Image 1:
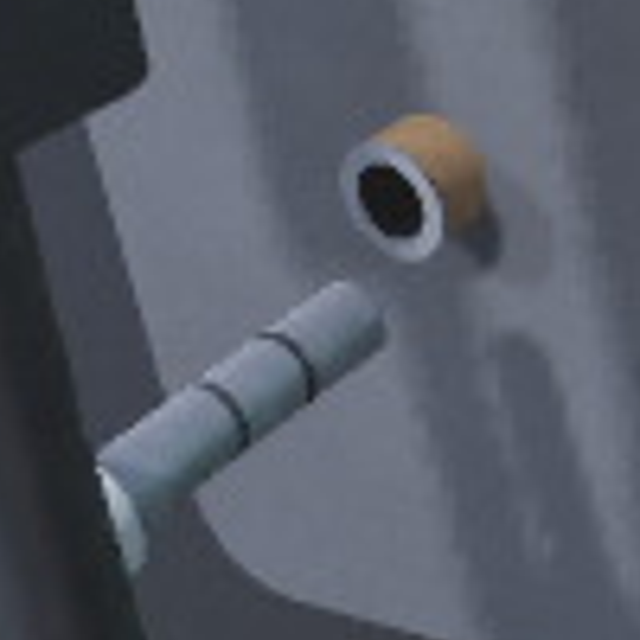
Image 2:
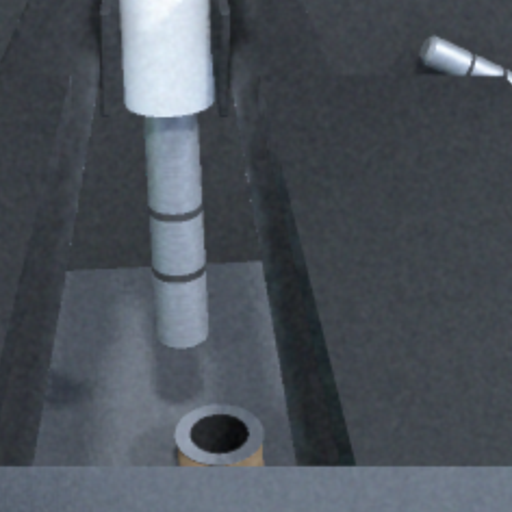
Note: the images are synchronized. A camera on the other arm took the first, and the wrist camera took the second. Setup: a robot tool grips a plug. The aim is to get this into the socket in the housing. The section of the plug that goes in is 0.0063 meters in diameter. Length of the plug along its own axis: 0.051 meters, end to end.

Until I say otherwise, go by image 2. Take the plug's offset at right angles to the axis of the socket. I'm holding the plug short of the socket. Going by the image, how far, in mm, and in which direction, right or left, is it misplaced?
4 mm, left
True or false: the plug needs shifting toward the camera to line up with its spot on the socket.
True
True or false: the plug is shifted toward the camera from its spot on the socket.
False
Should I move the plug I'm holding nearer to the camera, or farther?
I should move it nearer.
